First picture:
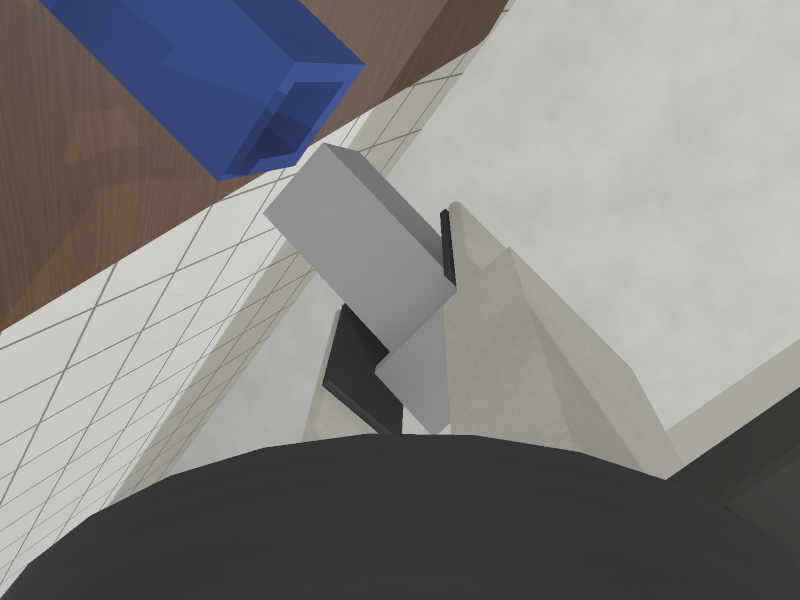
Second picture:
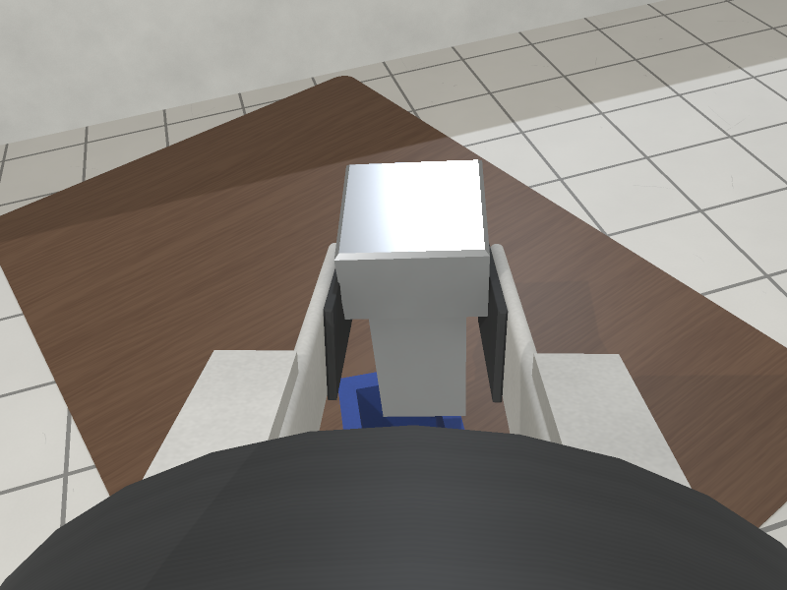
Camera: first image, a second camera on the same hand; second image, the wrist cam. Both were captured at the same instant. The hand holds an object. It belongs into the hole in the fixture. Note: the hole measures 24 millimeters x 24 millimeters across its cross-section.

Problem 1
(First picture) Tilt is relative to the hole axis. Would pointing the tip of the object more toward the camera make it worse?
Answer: No
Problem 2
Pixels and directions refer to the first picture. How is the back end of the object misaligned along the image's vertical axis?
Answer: Tilted down
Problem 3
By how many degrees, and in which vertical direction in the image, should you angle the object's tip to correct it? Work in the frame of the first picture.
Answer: 1.8° down
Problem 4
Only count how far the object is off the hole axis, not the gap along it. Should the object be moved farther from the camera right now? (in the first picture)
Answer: No
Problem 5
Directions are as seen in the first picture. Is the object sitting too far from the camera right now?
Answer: Yes
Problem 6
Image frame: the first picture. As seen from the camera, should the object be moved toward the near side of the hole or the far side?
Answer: near
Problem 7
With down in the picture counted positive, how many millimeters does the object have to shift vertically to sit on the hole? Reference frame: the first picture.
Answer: -7.5 mm
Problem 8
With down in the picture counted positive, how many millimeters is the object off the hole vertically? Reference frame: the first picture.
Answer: 7.5 mm
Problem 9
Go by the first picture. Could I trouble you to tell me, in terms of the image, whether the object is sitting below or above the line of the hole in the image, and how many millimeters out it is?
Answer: Below, 7.5 mm
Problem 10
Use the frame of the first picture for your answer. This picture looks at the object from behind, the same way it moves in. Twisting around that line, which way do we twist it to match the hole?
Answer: Counterclockwise.
